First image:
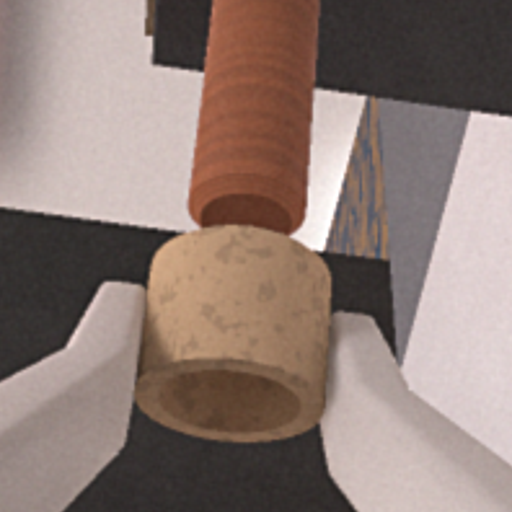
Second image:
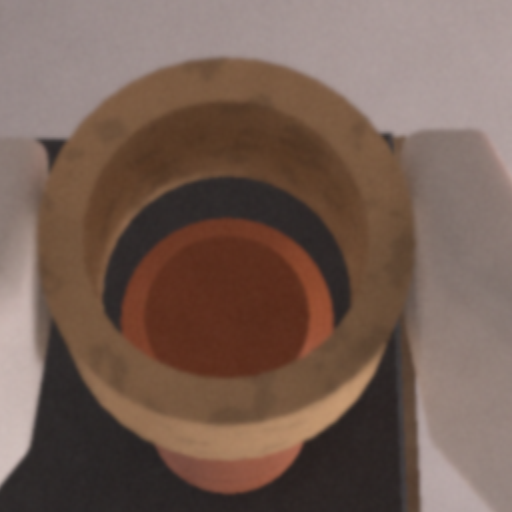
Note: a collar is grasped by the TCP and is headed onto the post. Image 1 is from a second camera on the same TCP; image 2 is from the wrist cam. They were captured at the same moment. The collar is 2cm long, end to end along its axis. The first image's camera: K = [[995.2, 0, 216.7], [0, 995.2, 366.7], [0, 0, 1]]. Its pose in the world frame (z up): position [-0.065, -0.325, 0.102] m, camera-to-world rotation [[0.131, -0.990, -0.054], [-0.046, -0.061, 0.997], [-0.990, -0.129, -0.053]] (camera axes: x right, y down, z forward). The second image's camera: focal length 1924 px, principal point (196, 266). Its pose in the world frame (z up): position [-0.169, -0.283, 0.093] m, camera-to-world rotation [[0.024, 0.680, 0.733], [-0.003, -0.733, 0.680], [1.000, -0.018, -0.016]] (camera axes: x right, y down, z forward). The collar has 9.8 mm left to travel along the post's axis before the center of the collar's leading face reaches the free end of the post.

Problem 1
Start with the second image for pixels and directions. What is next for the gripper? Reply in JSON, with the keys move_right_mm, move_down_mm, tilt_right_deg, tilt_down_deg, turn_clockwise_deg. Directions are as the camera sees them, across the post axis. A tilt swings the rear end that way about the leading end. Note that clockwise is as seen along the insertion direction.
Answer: {"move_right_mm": 0.0, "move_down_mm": -0.4, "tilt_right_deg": 0, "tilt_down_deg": 0, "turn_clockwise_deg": 0}
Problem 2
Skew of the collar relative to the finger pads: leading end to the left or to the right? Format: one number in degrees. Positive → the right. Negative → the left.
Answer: 0.0
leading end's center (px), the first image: (240, 277)
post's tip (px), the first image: (245, 221)
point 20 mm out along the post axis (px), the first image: (234, 342)
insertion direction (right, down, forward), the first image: [0.09, -0.89, 0.46]
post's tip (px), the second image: (227, 316)
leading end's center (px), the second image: (226, 296)
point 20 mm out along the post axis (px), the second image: (226, 262)
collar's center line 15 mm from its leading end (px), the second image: (225, 253)
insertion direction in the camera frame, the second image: [0.02, 0.22, 0.98]
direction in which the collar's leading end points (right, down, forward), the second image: [0.02, 0.21, 0.98]
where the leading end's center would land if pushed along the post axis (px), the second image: (227, 320)
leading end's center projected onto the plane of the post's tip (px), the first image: (246, 220)
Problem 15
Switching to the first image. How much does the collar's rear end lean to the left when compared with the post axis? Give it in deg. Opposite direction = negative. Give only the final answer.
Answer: 0.0
